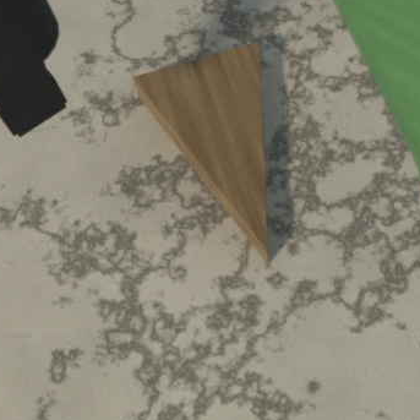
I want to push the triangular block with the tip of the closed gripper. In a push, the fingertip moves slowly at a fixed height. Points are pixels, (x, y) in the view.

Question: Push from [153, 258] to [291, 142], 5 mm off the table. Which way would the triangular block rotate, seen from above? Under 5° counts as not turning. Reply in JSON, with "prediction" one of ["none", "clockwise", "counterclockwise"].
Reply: {"prediction": "counterclockwise"}
